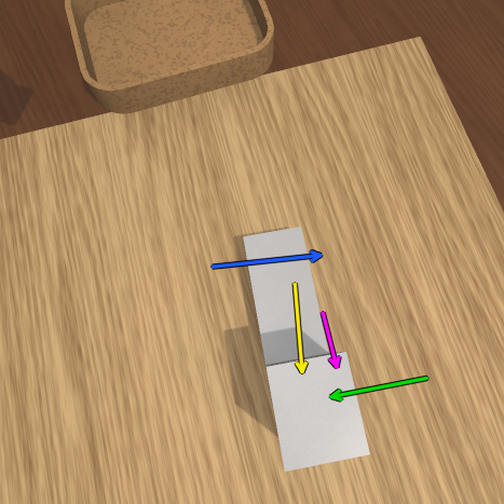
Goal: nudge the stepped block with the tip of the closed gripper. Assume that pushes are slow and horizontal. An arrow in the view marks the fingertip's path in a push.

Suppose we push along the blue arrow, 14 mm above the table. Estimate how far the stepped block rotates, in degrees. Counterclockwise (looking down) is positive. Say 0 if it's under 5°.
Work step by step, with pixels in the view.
The push goes from [212, 266] to [320, 255].
In the view, it goes mostly right.
The center of mass is at [298, 359].
The push's line passes above the center of mass.
Pushing right, above the center of mass, turns it clockwise.
Answer: -37
